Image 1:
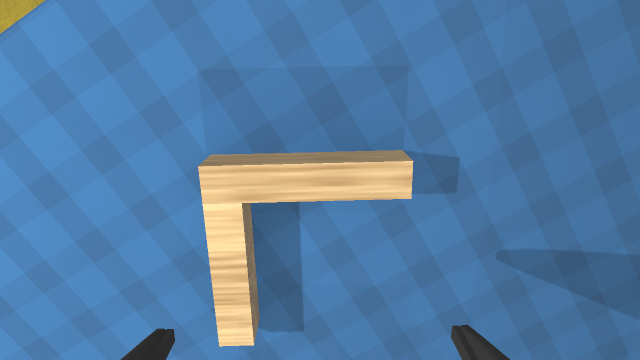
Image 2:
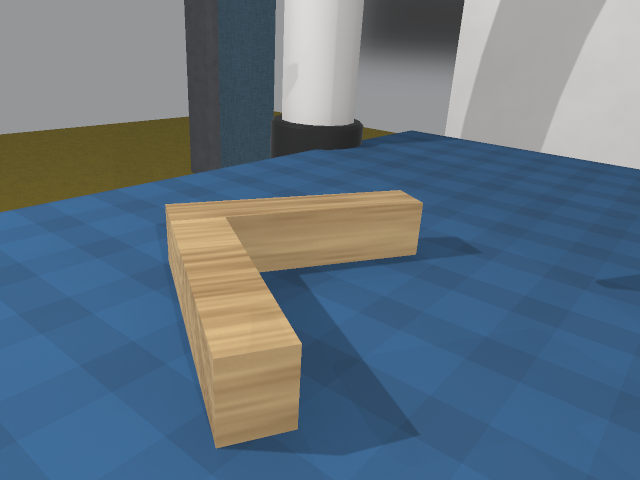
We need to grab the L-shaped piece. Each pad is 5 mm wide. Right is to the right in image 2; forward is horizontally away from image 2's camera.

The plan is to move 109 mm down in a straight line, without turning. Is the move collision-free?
No.
